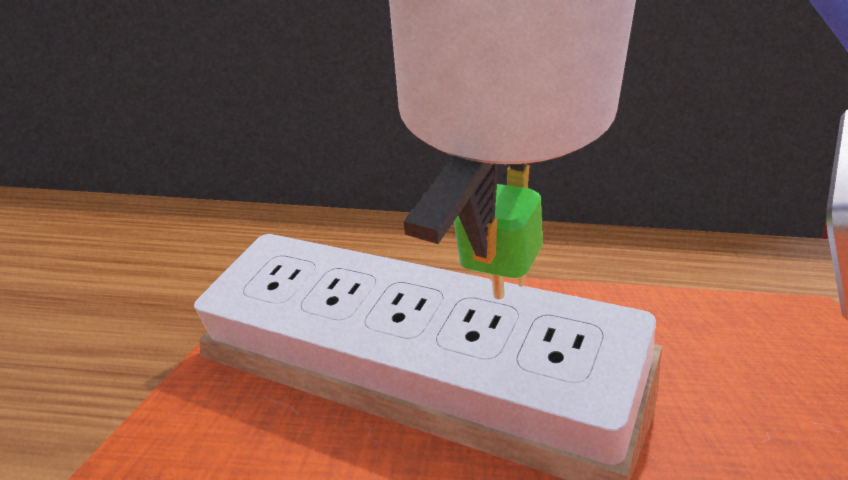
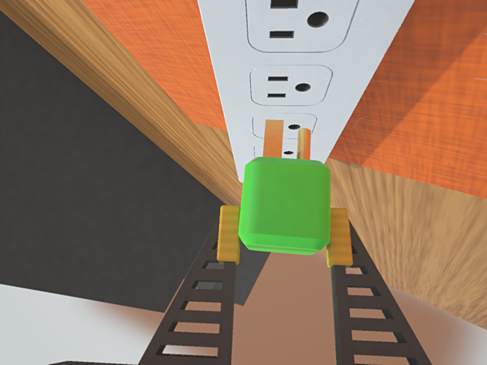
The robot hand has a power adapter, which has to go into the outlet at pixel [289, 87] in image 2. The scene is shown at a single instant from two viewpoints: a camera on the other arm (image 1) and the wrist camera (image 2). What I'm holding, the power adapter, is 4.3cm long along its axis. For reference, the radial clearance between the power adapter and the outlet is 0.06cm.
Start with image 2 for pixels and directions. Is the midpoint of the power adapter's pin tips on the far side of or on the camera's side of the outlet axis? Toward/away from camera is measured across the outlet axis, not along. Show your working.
Image 2: tip at (288, 129), outlet at (289, 87)
Image 1: tip at (504, 287), outlet at (477, 326)
Let g be the gap along the axis, d the offset away from image 2's camera, and s the offset to the right in image 2
s ≈ -0.5 mm
In image 2 it looks 14.6 mm out along the axis: 0.84 g + 0.54 d = 14.6
In image 1 it looks 13.7 mm across the axis (right is positive): -0.91 d - 0.42 s = 13.7
Solving: g = 26.9 mm, d = -14.8 mm
=> camera's side
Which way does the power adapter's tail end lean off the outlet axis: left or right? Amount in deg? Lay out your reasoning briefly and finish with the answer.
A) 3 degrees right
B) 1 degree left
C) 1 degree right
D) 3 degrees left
Tip at (288, 129)
30 mm back along its center line: (283, 210)
If it were straight, that would be at (288, 210)
The difference has a component of 4.9 px left
At about 3.0 px/mm, that's 4.9 / 3.0 = 1.6 mm
Its tail end leans asin(1.6 / 30) = 3° that way, so its tip points right
=> D
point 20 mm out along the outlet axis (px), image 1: (472, 294)
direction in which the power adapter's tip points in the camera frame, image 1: [0.14, 0.81, 0.58]
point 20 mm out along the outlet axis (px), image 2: (289, 129)
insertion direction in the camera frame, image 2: [0.04, -0.96, 0.29]
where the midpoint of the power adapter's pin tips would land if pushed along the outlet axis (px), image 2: (287, 66)
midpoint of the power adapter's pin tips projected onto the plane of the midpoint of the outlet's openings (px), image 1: (509, 331)
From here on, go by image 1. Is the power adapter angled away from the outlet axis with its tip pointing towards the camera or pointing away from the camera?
towards
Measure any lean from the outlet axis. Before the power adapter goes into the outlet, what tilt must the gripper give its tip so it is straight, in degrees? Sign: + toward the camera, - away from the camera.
-3°
